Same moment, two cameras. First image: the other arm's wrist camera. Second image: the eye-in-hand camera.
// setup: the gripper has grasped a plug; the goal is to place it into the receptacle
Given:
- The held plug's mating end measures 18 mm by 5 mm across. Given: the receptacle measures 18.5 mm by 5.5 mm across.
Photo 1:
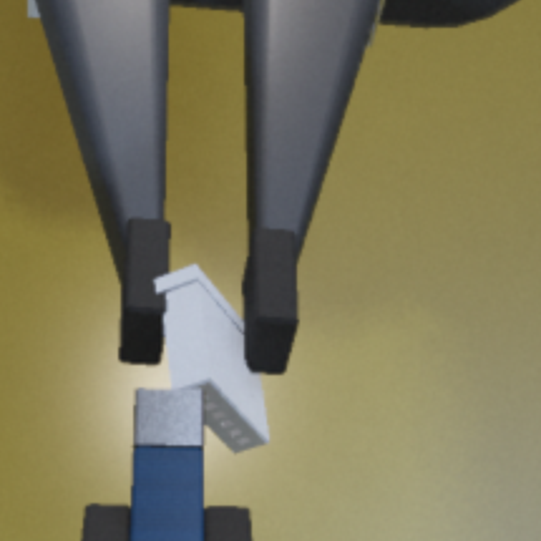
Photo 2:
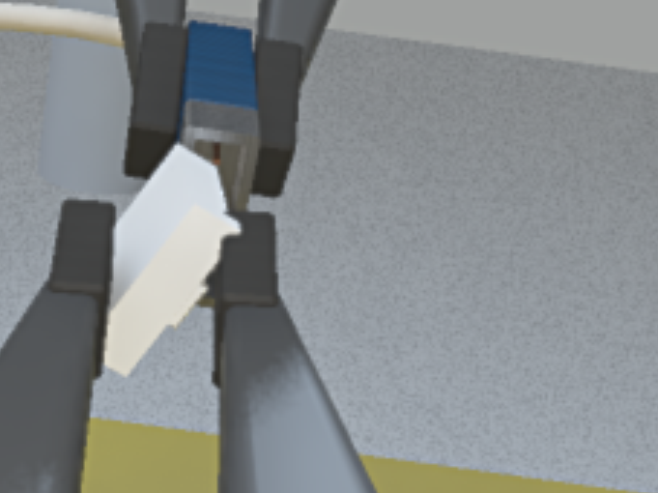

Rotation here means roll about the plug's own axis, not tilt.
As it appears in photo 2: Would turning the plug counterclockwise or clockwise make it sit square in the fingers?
counterclockwise
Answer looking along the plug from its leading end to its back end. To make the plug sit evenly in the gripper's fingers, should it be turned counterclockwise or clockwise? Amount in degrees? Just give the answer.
clockwise, 31.9 degrees
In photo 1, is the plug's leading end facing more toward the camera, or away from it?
toward
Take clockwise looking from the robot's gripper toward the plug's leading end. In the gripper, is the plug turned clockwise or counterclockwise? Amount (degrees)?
clockwise, 31.9 degrees
